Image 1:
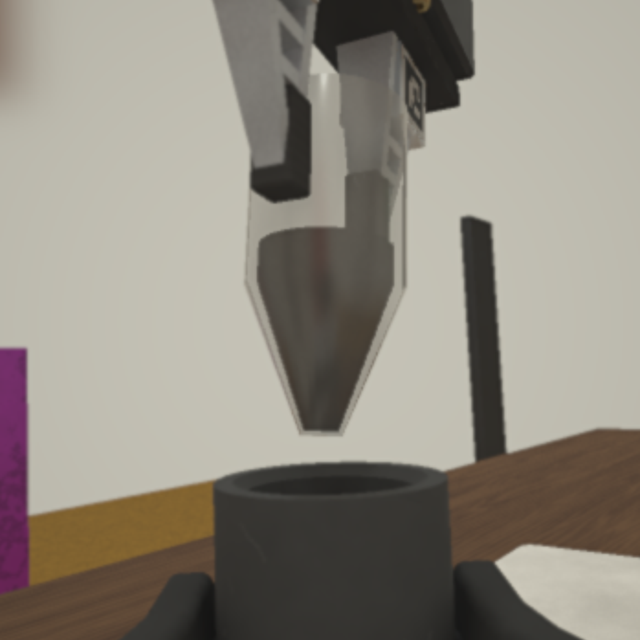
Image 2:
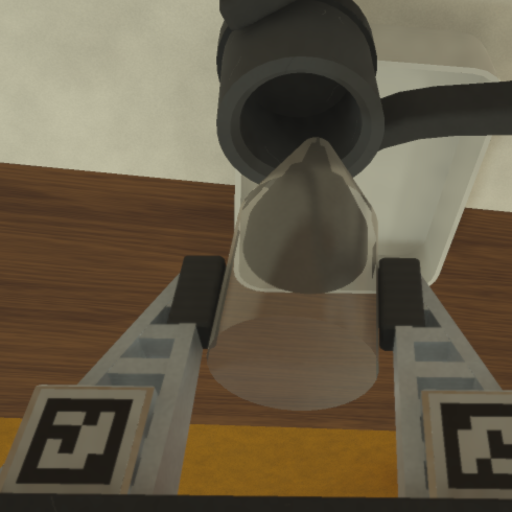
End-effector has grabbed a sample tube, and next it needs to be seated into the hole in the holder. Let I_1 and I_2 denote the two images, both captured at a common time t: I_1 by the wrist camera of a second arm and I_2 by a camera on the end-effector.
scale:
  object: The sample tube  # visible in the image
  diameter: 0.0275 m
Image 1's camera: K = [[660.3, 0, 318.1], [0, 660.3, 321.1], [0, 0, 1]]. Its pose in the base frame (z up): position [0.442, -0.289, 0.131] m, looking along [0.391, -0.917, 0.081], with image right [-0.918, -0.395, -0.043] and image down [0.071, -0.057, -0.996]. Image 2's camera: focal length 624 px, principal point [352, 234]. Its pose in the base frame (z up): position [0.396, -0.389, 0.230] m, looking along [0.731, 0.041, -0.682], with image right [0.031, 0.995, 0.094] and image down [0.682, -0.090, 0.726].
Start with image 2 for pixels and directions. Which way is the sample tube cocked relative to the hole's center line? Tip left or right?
Right

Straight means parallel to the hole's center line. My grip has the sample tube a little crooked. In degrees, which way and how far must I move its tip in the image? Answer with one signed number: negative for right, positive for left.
7°

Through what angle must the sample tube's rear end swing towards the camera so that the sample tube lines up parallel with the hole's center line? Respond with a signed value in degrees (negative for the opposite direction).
-1

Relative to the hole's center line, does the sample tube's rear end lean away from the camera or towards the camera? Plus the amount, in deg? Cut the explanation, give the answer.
Towards, 1°
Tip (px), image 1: [321, 436]
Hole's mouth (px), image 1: [330, 477]
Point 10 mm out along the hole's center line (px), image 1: [327, 416]
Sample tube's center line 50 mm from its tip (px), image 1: [329, 149]
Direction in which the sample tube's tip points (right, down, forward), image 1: [-0.03, 0.98, -0.18]
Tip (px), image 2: [316, 149]
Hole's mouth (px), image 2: [301, 131]
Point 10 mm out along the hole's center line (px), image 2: [303, 159]
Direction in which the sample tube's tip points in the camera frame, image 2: [0.03, -0.71, 0.70]
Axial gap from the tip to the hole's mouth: 7.1 mm
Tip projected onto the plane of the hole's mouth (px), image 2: [315, 130]
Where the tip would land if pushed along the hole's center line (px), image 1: [322, 480]
